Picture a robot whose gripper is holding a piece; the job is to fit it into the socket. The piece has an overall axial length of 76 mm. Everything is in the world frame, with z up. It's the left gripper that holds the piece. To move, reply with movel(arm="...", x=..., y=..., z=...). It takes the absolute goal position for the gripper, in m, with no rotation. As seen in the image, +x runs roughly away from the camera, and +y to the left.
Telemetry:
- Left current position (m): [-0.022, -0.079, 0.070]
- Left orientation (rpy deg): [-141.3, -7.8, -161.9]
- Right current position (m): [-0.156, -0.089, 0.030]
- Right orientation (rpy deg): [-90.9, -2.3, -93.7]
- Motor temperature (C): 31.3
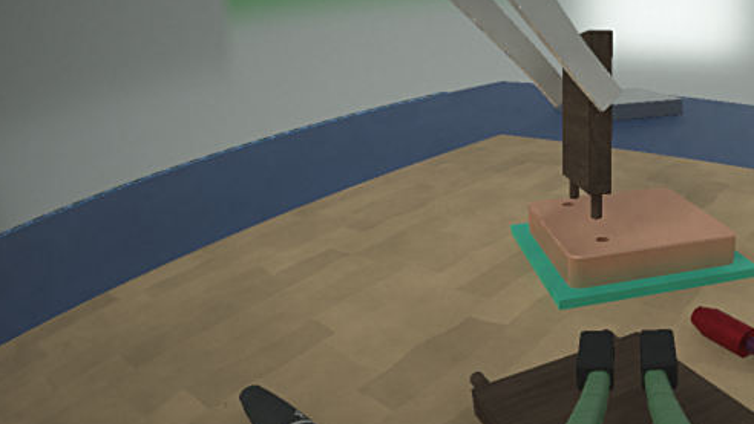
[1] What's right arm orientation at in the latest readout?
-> [-90.9, -2.3, -93.7]
